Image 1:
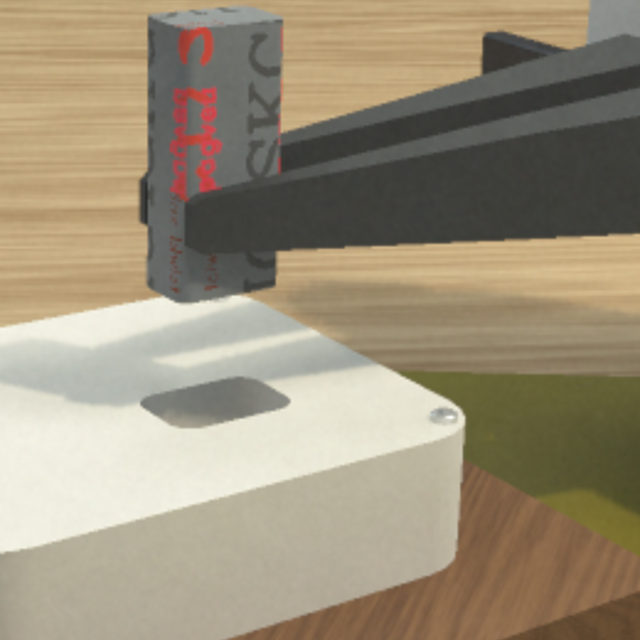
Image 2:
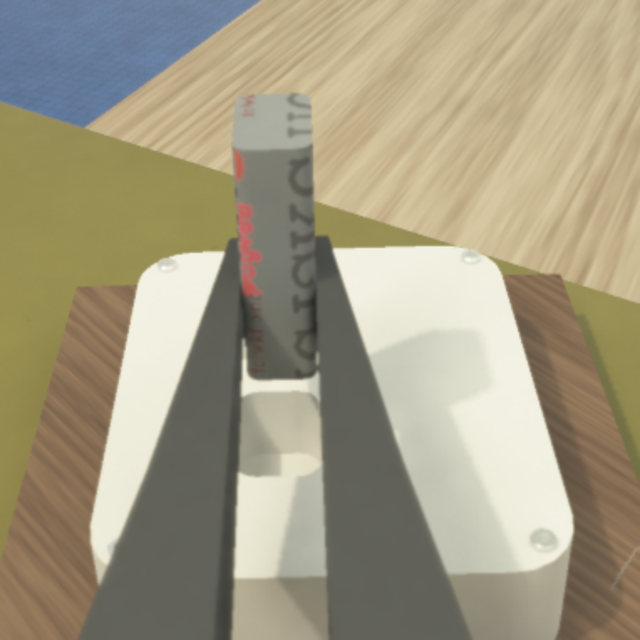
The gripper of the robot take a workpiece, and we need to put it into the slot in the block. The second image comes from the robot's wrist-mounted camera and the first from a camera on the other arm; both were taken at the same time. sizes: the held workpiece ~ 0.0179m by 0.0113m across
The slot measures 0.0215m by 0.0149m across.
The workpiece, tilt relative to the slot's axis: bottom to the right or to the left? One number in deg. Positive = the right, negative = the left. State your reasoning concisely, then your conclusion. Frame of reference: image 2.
Bottom at [282, 345]
30 mm back along its center line: [275, 185]
If it were straight, that would be at [275, 185]
The difference has a component of 0.1 px to the left
At about 6.71 px/mm, that's 0.1 / 6.71 = 0.0 mm
Its top leans asin(0.0 / 30) = 0° that way
So: 0
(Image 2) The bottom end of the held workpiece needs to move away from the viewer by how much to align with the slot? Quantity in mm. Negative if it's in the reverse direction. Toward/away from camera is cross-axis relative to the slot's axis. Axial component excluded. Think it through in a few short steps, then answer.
Image 2: bottom at [282, 345], slot at [277, 431]
Image 1: bottom at [211, 285], slot at [215, 402]
Let g be the gap along the axis, d the offset away from image 2's camera, and s the offset to the right in image 2
s ≈ 1.5 mm
In image 2 it looks 13.8 mm out along the axis: 0.74 g + 0.67 d = 13.8
In image 1 it looks 17.6 mm out along the axis: 0.92 g - 0.22 d + 0.31 s = 17.6
Solving: g = 18.6 mm, d = 0.0 mm
So: 0.0
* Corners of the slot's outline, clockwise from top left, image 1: [130, 399], [247, 373], [300, 404], [181, 432]
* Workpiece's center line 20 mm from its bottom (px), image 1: [213, 156]
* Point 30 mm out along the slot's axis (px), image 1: [219, 215]
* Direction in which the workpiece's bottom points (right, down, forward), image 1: [-0.04, 0.94, 0.34]
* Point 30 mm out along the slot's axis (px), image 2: [270, 288]
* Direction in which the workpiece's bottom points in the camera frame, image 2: [0.04, 0.85, 0.53]
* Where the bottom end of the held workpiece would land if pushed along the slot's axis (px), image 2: [286, 431]
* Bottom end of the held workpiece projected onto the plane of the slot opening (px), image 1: [209, 399]
